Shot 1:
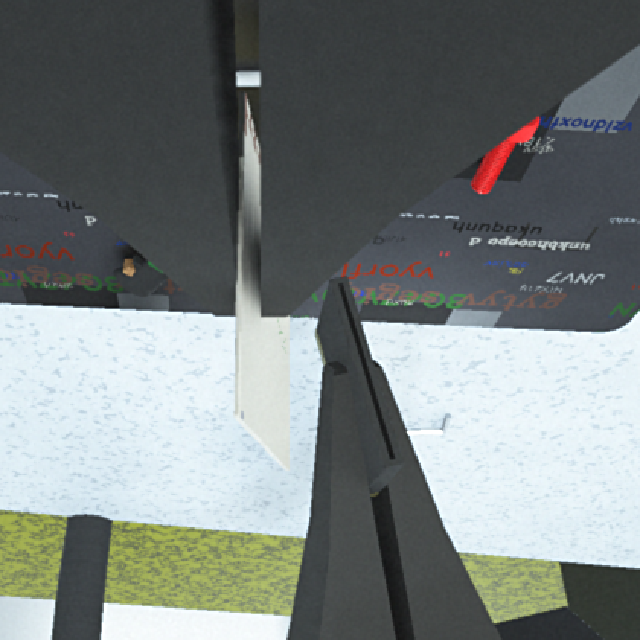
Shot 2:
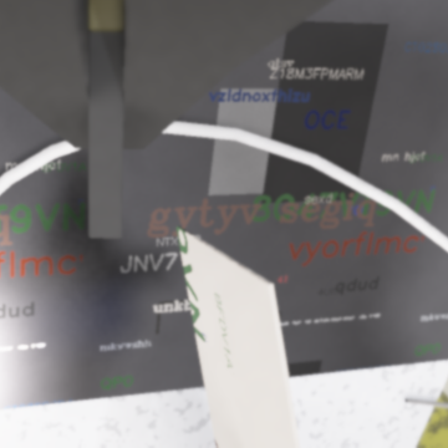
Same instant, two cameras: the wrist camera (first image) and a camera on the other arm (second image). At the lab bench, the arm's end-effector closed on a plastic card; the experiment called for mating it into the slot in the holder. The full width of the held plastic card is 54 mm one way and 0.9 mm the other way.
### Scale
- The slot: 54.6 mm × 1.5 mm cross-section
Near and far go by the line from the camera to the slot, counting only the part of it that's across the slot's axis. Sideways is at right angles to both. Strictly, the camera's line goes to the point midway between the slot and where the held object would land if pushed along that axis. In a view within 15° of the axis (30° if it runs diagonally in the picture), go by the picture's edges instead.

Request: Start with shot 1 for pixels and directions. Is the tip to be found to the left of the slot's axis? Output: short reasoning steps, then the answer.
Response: Tip at (287, 367), slot at (365, 366)
Gap along the axis ≈ 12.9 mm
Pushed straight in, it lands at (284, 383)
Its miss has a component of 70.7 px to the left
Scale that way ≈ 3.55 px/mm
Offset = 70.7 / 3.55 = 19.9 mm
Answer: Yes
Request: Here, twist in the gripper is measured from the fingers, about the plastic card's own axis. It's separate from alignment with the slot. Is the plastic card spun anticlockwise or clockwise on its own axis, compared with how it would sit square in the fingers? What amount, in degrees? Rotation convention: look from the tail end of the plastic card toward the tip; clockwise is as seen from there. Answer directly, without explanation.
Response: 0 degrees
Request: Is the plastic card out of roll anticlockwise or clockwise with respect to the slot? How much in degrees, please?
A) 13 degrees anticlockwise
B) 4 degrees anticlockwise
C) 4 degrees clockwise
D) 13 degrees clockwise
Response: D
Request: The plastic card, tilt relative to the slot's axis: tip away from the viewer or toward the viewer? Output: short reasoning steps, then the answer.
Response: Tip at (287, 367)
50 mm back along its center line: (266, 311)
If it were straight, that would be at (306, 278)
The difference has a component of 41.5 px toward the viewer
At about 4.41 px/mm, that's 41.5 / 4.41 = 9.4 mm
Its tail end leans asin(9.4 / 50) = 11° that way, so its tip points away from the viewer
Answer: Away
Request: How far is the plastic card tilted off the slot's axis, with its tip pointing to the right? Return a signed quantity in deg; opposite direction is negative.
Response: 6
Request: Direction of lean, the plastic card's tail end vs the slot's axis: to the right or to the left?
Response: Left
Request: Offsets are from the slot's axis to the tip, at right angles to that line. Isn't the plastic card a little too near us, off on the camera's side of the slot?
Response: Yes
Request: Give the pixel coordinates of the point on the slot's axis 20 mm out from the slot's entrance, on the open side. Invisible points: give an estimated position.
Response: (378, 338)
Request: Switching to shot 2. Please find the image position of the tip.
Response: (215, 249)
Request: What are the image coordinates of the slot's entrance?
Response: (108, 191)
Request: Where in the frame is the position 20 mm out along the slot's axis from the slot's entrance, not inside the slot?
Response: (108, 276)
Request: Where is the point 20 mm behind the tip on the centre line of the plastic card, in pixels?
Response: (229, 334)
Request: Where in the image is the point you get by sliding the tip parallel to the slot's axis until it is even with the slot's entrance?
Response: (217, 193)
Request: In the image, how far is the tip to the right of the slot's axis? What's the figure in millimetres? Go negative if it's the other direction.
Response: 23.9
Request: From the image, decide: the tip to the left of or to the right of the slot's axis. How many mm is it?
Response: 23.9 mm right
